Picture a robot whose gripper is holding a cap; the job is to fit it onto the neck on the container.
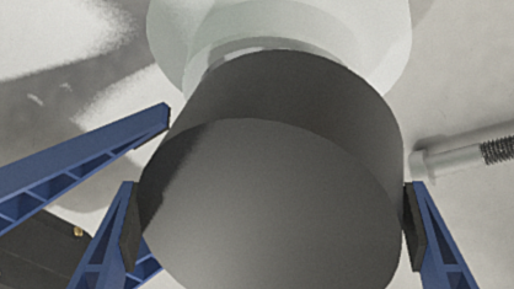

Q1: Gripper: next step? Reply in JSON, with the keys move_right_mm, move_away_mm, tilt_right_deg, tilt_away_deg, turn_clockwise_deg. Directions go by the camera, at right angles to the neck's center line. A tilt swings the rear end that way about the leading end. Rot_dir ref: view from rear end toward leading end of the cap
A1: {"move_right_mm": -5.5, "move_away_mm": 1.4, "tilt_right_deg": 9, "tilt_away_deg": 19, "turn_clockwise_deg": 0}
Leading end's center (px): (289, 149)
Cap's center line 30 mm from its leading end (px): (264, 230)
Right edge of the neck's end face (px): (360, 106)
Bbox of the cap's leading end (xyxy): [183, 49, 403, 233]
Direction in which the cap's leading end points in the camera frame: [0.21, -0.48, 0.85]
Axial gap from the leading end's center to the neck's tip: 1.73 cm
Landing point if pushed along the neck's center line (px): (292, 98)
